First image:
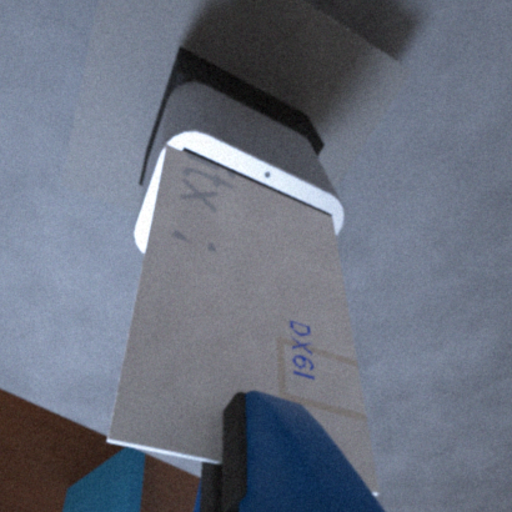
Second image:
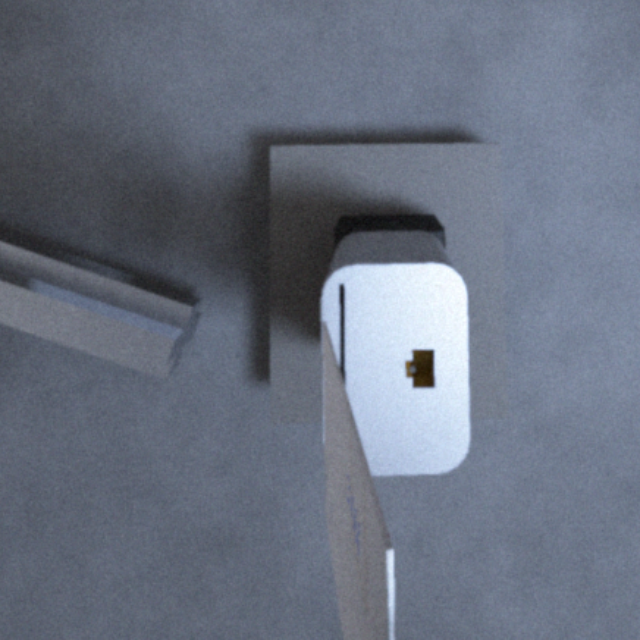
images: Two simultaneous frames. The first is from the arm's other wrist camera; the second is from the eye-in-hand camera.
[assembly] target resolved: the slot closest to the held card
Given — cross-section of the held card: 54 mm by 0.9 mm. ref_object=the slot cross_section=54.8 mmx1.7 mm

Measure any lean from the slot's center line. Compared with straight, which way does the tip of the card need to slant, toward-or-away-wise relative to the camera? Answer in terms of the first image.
Away from the camera
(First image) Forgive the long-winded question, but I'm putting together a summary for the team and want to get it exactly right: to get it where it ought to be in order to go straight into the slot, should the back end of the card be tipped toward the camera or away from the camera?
Toward
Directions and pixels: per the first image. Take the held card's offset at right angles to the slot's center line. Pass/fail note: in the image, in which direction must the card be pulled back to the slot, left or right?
Right
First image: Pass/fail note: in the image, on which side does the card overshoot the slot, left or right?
Left
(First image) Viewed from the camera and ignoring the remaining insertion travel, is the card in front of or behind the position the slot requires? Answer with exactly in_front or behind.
in_front
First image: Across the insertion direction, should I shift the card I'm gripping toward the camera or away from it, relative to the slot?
I should shift it away from the camera.
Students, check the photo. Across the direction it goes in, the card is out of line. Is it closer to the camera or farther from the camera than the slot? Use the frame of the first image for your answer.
Closer
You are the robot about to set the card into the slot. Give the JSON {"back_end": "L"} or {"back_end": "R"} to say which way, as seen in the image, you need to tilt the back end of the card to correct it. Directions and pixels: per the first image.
{"back_end": "R"}
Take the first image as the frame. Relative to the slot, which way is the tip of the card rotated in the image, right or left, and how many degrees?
Right, 7 degrees
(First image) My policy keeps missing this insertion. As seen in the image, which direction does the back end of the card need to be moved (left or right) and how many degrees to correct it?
Right, 7 degrees
